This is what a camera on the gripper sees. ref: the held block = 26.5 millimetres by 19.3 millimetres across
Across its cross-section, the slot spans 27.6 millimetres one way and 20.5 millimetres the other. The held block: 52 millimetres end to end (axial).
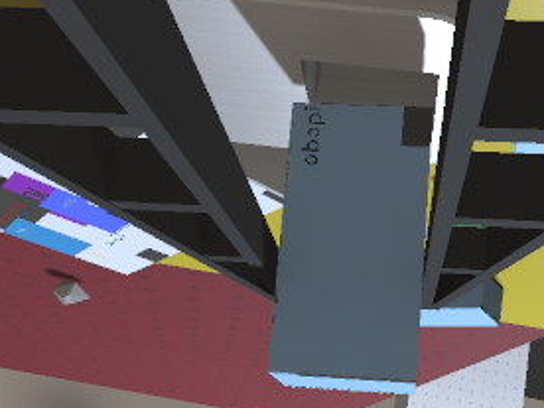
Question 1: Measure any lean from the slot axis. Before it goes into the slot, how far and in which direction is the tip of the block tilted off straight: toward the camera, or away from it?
2° toward the camera
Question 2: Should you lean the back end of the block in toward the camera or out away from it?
toward
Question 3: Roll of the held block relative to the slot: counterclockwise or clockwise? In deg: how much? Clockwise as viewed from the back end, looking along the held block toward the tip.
0 degrees
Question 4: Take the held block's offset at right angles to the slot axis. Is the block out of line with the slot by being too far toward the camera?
Yes
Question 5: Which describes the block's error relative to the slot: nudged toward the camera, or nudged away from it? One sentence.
It's nudged toward the camera.
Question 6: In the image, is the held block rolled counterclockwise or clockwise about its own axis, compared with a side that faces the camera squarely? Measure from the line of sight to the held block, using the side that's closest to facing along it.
Counterclockwise
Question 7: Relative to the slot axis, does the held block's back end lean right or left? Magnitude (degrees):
Right, 5 degrees
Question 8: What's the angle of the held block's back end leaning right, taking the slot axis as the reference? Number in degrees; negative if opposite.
5
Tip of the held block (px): [364, 130]
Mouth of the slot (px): [370, 98]
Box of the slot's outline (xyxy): [299, 59, 439, 132]
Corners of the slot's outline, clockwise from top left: [299, 59], [439, 74], [432, 132], [311, 119]
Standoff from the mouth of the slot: 9.8 mm
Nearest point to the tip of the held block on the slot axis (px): [363, 140]
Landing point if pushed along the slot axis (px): [372, 87]
